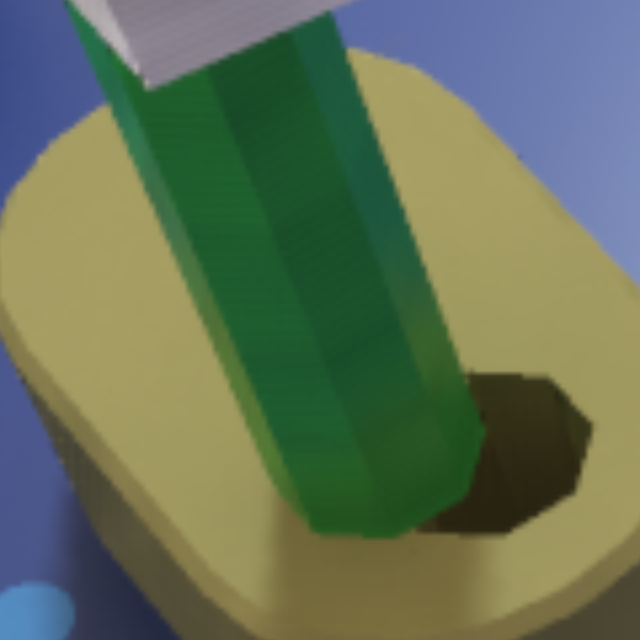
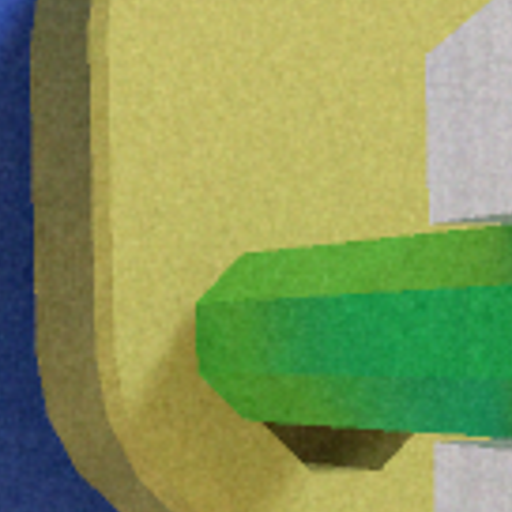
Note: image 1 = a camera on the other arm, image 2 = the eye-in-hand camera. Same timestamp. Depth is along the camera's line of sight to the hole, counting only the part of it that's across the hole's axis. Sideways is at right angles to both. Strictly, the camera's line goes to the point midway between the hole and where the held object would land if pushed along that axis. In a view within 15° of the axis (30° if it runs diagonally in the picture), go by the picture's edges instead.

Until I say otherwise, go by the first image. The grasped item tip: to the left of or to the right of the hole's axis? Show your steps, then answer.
Tip at (379, 458), hole at (484, 453)
Gap along the axis ≈ 0.2 mm
Pushed straight in, it lands at (380, 460)
Its miss has a component of 99.9 px left
Scale that way ≈ 22.42 px/mm
Offset = 99.9 / 22.42 = 4.5 mm
Final answer: left
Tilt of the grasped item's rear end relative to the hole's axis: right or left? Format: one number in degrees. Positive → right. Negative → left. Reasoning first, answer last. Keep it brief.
Tip at (379, 458)
20 mm back along its center line: (258, 154)
If it were straight, that would be at (258, 154)
The difference has a component of 0.0 px right
At about 24.42 px/mm, that's 0.0 / 24.42 = 0.0 mm
Its rear end leans asin(0.0 / 20) = 0° that way
Final answer: 0
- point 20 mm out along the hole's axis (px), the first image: (372, 148)
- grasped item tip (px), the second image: (276, 336)
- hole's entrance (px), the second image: (344, 385)
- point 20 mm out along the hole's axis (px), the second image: (490, 390)
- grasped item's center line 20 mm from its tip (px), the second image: (414, 333)
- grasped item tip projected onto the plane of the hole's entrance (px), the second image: (275, 336)
